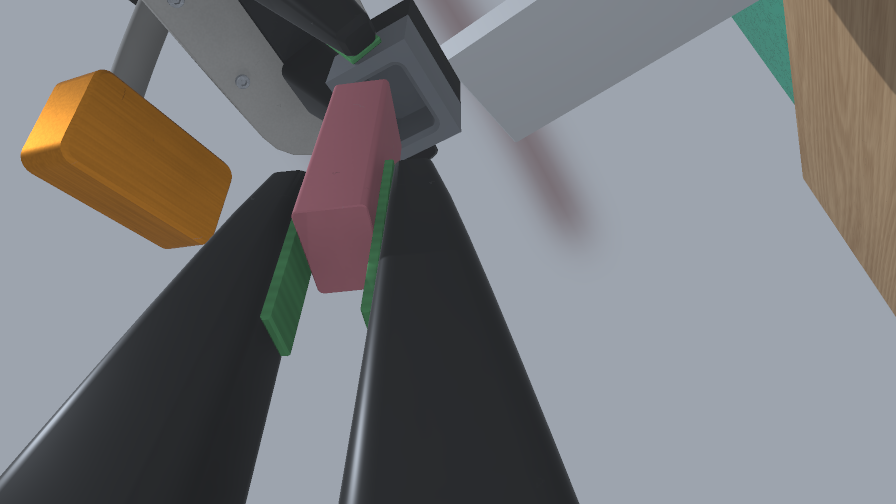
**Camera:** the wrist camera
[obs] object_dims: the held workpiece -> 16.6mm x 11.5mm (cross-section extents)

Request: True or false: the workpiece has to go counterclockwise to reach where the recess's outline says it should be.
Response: True.
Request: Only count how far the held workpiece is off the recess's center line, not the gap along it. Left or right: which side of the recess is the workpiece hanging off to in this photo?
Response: left
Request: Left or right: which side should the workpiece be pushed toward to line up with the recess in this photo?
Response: right
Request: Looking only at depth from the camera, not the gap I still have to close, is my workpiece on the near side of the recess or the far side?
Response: It's on the near side.
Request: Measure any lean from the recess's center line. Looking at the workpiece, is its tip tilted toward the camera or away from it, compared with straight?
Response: away
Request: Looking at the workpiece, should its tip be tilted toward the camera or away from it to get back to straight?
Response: toward
